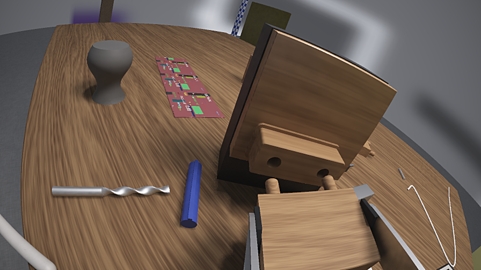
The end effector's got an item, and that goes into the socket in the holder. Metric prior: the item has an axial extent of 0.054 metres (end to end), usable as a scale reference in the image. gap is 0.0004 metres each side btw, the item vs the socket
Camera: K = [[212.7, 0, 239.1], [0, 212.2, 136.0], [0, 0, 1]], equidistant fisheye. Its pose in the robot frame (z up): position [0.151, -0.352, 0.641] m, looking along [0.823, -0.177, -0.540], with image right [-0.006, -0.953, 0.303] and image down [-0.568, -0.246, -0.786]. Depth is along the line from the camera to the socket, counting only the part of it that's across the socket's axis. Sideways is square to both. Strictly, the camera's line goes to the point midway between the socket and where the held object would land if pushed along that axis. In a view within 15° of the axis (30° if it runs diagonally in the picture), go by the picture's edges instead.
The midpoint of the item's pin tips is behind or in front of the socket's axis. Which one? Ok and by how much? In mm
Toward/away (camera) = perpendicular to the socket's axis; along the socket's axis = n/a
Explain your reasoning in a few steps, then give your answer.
Leading end at [300, 180], socket at [300, 168]
Gap along the axis ≈ 6.4 mm
Pushed straight in, it lands at [297, 172]
Its miss has a component of 3.0 px away from the viewer
Scale that way ≈ 1.22 px/mm
Offset = 3.0 / 1.22 = 2.5 mm
Answer: 2.5 mm behind
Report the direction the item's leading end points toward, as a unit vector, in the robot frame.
[1.00, 0.02, 0.04]
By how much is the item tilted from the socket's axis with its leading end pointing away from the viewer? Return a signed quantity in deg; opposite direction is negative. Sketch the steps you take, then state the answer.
Leading end at [300, 180]
30 mm back along its center line: [313, 228]
If it were straight, that would be at [313, 227]
The difference has a component of 1.3 px away from the viewer
At about 0.99 px/mm, that's 1.3 / 0.99 = 1.3 mm
Its back end leans asin(1.3 / 30) = 2° that way, so its leading end points toward the viewer
Answer: -2
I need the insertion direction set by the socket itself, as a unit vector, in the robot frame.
[1.00, 0.00, 0.00]
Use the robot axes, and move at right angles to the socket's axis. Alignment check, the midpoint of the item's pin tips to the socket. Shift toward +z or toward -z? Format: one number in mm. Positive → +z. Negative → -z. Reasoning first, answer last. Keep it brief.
Move to the right ≈ 1.9 mm, along [0.00, -0.76, 0.65]
Move away from the viewer ≈ -2.5 mm, along [0.00, -0.65, -0.76]
z: 1.9 × 0.65 + -2.5 × -0.76 = 3.1 mm
Answer: +3.1
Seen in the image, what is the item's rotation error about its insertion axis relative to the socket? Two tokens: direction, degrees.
anticlockwise 18
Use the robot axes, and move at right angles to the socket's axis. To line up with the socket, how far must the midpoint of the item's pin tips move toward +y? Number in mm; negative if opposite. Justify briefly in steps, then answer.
Move to the right ≈ 1.9 mm, along [0.00, -0.76, 0.65]
Move away from the viewer ≈ -2.5 mm, along [0.00, -0.65, -0.76]
y: 1.9 × -0.76 + -2.5 × -0.65 = 0.2 mm
Answer: +0.2
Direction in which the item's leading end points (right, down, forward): [-0.02, -0.60, 0.80]
